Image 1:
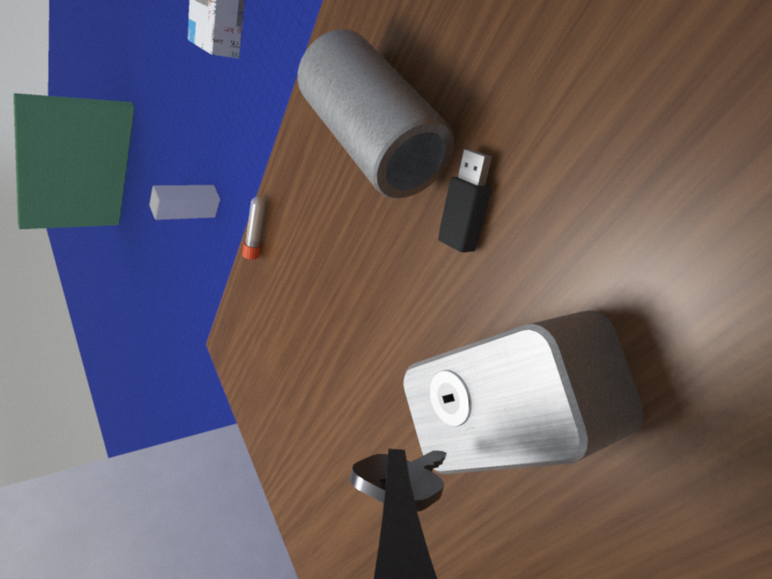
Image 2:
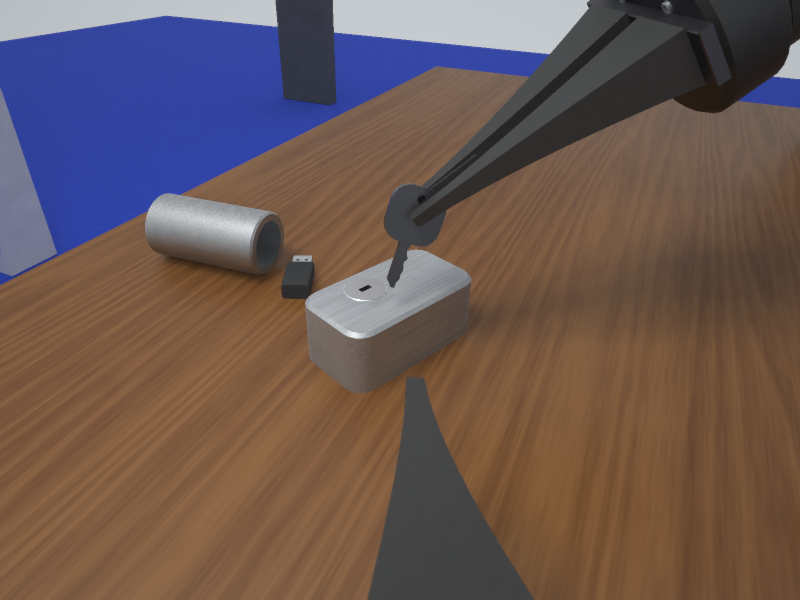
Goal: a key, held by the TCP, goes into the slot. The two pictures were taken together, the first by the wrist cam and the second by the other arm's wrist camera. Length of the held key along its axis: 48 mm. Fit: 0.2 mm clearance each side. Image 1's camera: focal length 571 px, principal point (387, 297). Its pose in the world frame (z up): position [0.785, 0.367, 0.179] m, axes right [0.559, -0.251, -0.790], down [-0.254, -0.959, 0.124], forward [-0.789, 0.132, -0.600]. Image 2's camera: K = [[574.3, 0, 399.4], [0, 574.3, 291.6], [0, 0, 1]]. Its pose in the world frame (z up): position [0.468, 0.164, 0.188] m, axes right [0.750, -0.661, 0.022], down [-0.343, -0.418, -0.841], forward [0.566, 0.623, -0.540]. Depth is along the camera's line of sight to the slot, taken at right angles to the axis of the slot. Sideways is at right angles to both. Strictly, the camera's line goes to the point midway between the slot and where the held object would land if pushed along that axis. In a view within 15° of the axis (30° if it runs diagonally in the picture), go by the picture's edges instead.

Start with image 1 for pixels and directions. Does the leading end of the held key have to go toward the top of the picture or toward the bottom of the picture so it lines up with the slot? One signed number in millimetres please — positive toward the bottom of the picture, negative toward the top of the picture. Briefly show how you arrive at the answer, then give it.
Leading end at (443, 455), slot at (448, 398)
Gap along the axis ≈ 9.9 mm
Pushed straight in, it lands at (463, 447)
Its miss has a component of 51.1 px toward the bottom of the picture
Scale that way ≈ 2.73 px/mm
Offset = 51.1 / 2.73 = 18.7 mm
Answer: -18.7
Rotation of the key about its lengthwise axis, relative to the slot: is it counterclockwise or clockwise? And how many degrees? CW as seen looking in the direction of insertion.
34° clockwise
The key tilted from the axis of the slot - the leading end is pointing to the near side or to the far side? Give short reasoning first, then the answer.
If it were straight, the key would be seen about 52° from end-on
It's seen about 28° from end-on
Its rear end leans 52 - 28 = 24° to the near side, so its leading end points to the far side
Answer: far side
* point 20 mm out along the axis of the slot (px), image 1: (408, 411)
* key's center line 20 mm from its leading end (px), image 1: (418, 468)
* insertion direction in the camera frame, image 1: [0.79, -0.12, 0.60]
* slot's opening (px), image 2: (365, 288)
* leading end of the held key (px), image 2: (391, 286)
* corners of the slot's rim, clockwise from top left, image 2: (357, 289), (368, 284), (372, 287), (362, 292)
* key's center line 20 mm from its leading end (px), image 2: (404, 246)
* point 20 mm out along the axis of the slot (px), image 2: (364, 252)
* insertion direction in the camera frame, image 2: [-0.02, 0.84, 0.54]
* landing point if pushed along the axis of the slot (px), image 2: (391, 304)
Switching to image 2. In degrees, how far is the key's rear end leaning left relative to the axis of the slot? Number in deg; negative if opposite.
-17
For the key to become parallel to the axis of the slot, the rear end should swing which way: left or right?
left
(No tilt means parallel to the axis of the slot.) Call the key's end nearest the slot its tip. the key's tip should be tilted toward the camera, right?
no
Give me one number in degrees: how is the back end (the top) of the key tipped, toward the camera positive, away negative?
-17°
